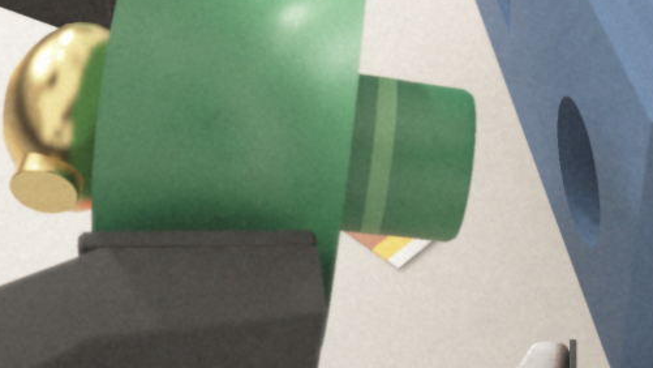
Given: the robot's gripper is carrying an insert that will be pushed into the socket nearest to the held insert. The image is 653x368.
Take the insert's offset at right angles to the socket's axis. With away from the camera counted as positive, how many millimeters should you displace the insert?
4 mm
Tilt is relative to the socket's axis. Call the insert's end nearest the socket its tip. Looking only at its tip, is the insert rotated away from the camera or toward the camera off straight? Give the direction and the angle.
Away from the camera, 3°
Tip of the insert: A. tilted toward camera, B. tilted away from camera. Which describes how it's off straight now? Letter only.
B
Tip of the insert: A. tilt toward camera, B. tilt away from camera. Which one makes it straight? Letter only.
A
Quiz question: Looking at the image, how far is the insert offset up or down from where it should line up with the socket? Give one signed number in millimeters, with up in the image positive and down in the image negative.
+3 mm
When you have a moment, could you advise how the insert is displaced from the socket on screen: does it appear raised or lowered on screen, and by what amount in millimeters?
Raised, 3 mm
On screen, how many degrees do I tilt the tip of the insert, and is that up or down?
17°, up
